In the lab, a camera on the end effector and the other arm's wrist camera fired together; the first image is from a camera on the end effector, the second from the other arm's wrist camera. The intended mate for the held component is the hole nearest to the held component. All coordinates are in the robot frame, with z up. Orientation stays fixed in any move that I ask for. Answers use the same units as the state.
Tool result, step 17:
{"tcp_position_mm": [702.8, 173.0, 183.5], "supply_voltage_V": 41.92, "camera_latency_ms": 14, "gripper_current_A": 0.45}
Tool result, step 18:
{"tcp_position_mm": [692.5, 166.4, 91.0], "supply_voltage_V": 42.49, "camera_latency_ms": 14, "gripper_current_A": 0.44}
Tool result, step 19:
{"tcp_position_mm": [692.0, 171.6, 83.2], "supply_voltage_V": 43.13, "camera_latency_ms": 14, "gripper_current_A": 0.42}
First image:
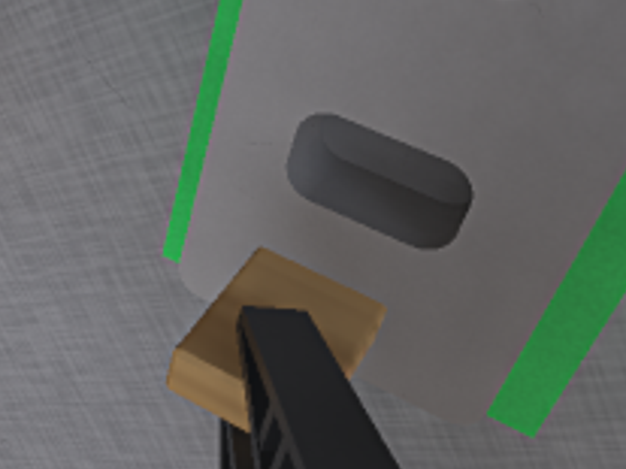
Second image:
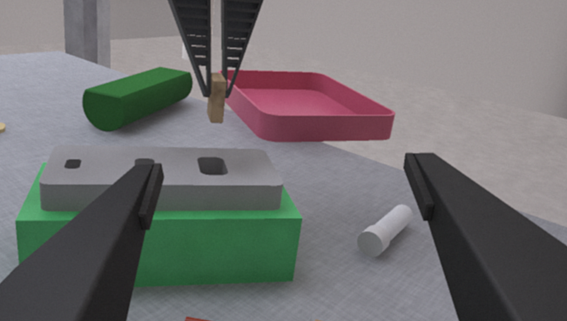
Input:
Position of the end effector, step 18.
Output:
[692.5, 166.4, 91.0]
